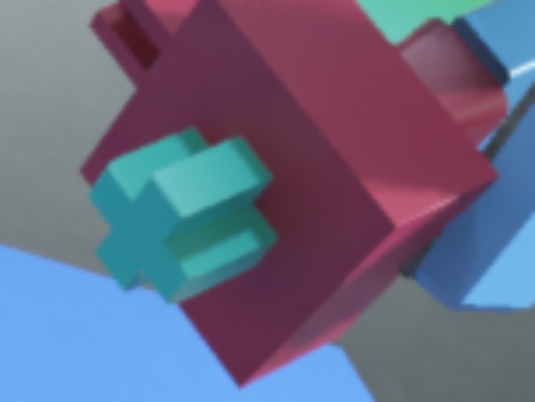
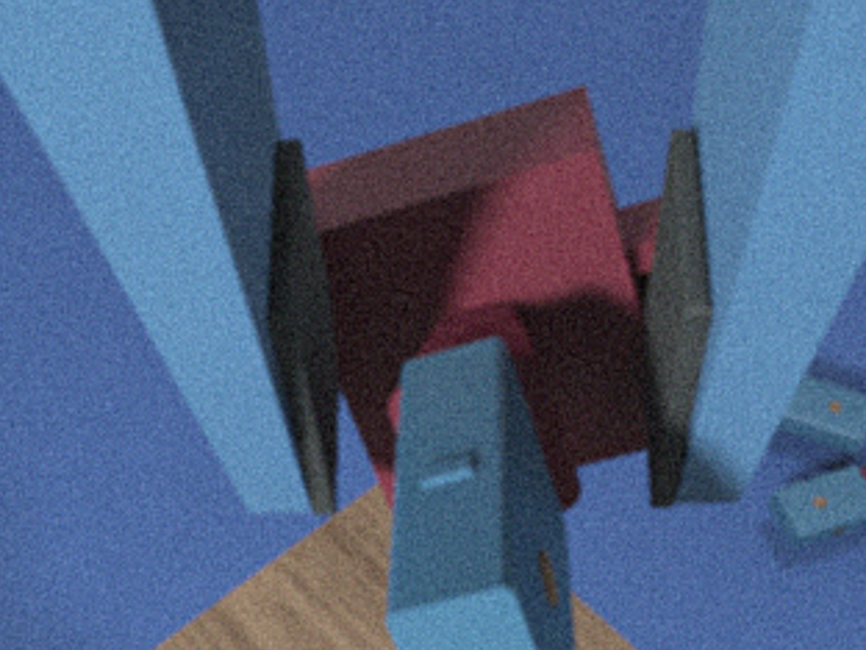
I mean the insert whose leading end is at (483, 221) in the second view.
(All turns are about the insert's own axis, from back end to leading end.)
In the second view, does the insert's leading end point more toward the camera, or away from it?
Away
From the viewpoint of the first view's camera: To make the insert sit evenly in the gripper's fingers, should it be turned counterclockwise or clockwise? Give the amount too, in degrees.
Counterclockwise, 15.8 deg
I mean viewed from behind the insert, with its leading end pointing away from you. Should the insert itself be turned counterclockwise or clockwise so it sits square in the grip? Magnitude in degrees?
Clockwise, 15.8 deg
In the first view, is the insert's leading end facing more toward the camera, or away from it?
Toward
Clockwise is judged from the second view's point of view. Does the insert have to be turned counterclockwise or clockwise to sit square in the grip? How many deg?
Clockwise, 15.8 deg
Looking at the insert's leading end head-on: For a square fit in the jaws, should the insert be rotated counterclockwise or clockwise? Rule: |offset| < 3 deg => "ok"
Counterclockwise
